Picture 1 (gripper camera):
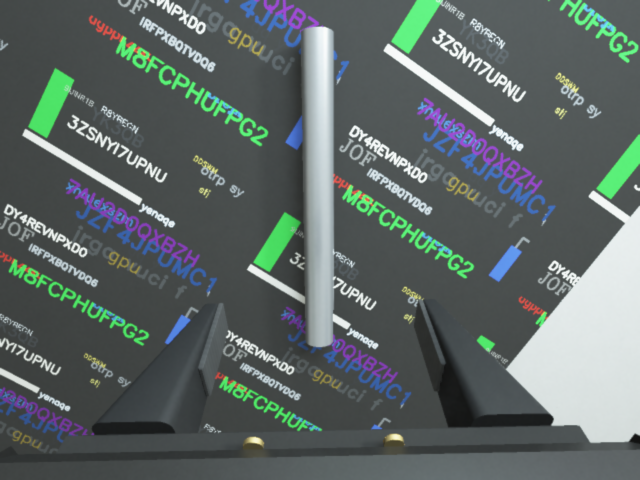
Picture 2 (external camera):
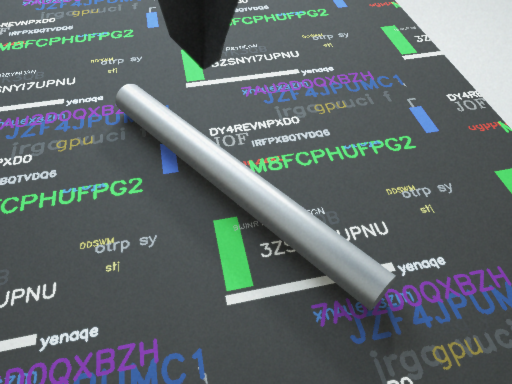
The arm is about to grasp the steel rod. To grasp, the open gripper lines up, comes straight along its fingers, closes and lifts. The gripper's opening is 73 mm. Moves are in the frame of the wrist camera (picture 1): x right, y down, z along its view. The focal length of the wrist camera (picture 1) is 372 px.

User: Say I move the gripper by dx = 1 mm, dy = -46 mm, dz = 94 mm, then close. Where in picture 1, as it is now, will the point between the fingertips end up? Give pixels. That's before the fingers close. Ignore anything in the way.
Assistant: (322, 213)

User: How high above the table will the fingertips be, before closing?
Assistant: 20 mm

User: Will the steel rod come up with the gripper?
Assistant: No.

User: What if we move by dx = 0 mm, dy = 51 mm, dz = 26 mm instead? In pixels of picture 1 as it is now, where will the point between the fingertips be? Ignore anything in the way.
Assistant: (320, 414)

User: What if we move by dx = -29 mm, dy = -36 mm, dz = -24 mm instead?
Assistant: (229, 218)

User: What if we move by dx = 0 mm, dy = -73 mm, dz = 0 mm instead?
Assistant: (320, 125)

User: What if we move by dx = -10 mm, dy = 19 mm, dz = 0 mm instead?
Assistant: (295, 364)

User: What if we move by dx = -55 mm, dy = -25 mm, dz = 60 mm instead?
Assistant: (219, 246)

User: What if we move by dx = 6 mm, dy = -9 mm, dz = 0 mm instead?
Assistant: (336, 291)

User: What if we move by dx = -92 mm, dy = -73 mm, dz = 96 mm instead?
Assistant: (176, 171)
